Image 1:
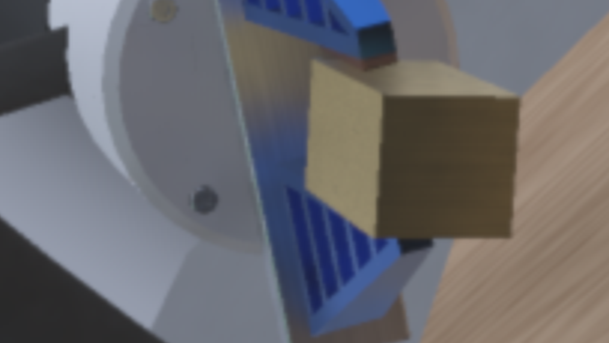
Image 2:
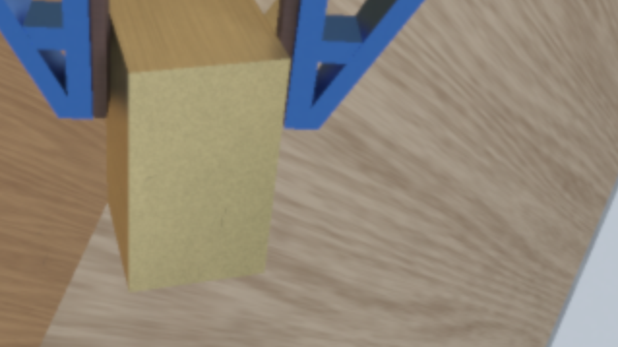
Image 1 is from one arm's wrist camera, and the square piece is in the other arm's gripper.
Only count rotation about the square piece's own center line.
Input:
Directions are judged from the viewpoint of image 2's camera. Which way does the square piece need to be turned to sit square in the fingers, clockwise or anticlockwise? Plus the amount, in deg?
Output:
14.6° clockwise
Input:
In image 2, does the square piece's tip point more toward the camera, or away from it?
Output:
away
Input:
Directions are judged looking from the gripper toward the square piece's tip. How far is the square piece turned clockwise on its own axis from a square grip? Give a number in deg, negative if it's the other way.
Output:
-14.6
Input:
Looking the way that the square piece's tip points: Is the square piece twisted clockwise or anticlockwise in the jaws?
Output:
anticlockwise
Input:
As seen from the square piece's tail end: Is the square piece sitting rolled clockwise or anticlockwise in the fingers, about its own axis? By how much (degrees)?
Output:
14.6° anticlockwise
